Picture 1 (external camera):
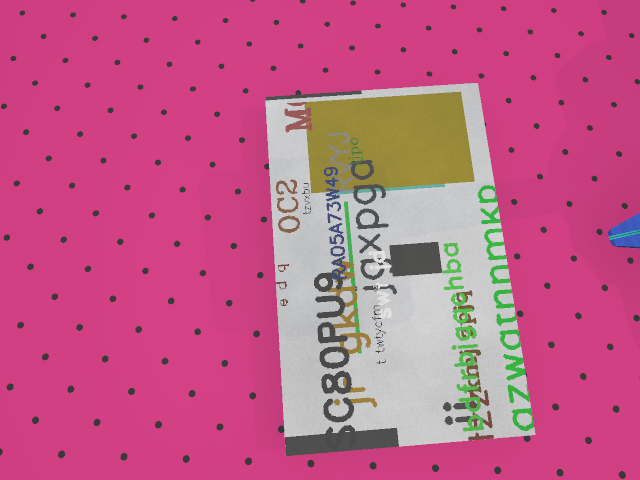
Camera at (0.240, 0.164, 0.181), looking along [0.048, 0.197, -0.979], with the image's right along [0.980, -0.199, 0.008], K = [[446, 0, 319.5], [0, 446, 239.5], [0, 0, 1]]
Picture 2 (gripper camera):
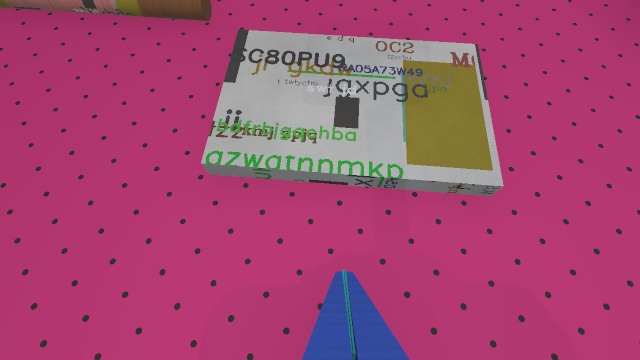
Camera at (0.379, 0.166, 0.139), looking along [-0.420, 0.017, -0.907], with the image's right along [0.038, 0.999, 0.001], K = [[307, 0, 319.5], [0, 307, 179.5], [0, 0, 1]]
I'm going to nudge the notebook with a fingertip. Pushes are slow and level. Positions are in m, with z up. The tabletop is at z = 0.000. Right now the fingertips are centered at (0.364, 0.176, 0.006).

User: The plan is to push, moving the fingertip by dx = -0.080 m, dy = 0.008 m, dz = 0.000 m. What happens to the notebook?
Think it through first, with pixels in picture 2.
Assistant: The push goes from (343, 279) to (348, 119).
In picture 2, it goes mostly up.
The center of mass is at (352, 104).
The push's line passes through the center of mass.
Pushing up, through the center of mass, slides it with almost no turn.
Answer: It slides along with almost no turn.

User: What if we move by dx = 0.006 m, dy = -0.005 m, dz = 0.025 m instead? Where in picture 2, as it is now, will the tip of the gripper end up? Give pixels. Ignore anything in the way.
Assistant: (335, 289)

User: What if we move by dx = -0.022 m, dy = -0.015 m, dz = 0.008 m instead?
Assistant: (306, 224)
